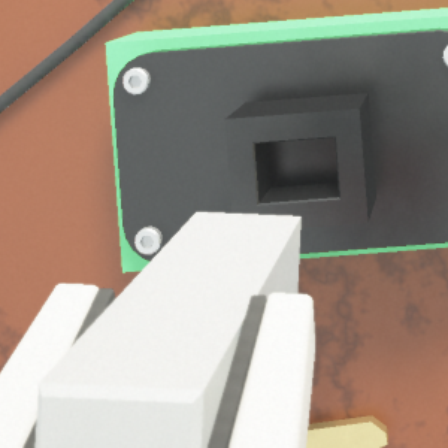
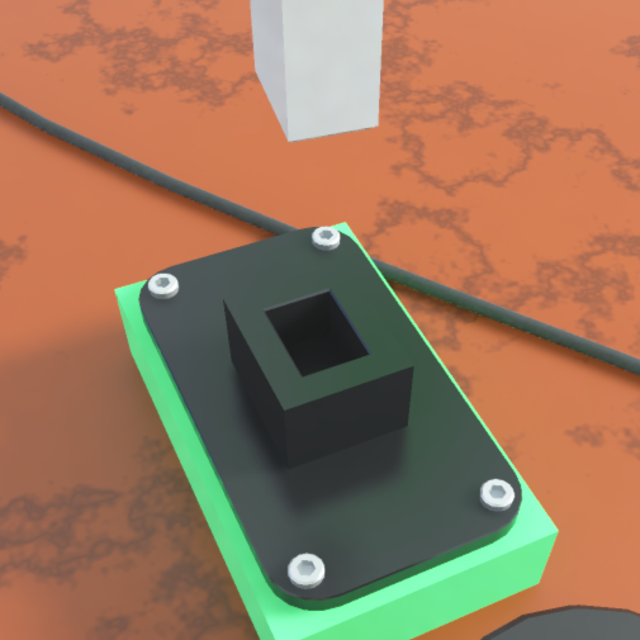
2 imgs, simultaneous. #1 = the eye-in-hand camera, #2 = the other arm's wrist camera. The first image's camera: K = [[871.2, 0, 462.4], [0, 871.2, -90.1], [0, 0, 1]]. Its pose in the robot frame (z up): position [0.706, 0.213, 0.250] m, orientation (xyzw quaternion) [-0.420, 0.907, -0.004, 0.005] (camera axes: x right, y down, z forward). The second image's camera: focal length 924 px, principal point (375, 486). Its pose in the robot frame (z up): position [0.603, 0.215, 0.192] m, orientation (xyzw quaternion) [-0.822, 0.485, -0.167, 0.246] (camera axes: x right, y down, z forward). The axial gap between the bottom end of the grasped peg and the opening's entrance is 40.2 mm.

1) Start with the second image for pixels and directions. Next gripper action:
Turn the grasped peg 6.9 deg anticlockwise, as seen from its rear end. Move the grasped peg 0.5 mm to the left and 0.9 mm further from the camera. Then push it straight in.
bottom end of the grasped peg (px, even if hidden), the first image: (248, 250)
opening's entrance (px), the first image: (296, 171)
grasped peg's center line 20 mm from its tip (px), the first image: (206, 314)
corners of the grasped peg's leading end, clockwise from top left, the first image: (203, 215), (296, 219), (293, 285), (200, 281)
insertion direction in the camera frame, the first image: [0.01, 0.01, 1.00]
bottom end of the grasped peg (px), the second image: (315, 103)
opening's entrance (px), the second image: (316, 331)
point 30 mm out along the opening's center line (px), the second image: (312, 169)
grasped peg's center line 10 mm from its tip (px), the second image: (313, 22)
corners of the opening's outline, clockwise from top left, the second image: (264, 309), (329, 289), (369, 353), (302, 375)
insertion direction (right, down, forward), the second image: [-0.04, 0.57, 0.82]
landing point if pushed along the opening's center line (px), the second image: (319, 335)
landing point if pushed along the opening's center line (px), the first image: (302, 169)

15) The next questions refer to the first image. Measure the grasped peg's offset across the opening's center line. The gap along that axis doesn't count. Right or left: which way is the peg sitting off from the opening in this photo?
right
